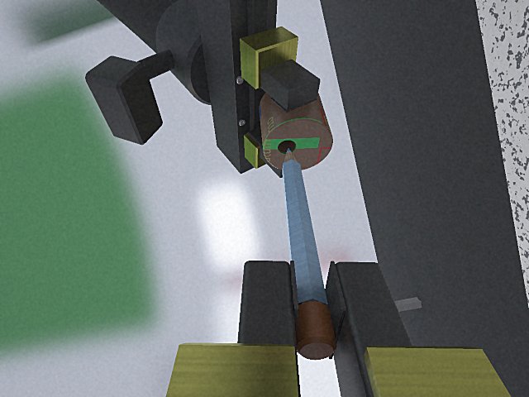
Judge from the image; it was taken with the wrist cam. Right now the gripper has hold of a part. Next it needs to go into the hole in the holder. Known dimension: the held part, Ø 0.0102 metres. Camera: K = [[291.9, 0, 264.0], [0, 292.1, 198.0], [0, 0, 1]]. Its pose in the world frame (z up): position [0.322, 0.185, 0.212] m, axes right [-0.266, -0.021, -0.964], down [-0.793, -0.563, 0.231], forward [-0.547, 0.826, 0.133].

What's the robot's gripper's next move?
Tilt the part's tail end 19° to the far side, pivoting on its leading end. Shift the part 0.7 mm left and 4.5 mm to the far side. Then push it straight in.
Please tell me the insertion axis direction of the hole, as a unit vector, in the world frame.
[0.33, 0.94, -0.03]
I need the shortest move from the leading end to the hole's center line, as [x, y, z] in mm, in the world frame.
[-4.2, 1.5, 0.9]
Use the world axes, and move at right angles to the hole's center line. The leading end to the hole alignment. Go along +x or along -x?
-x
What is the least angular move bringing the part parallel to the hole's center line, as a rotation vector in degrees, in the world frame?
[0, -1, -19]
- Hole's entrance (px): (286, 147)
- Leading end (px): (288, 149)
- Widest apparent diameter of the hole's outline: 19 px
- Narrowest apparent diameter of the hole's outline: 13 px
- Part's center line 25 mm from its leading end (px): (291, 170)
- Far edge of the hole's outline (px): (288, 153)
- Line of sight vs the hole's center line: 44°
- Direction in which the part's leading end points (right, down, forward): [0.01, -0.57, 0.82]
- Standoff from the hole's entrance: 6.5 mm
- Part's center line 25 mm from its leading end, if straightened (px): (294, 182)
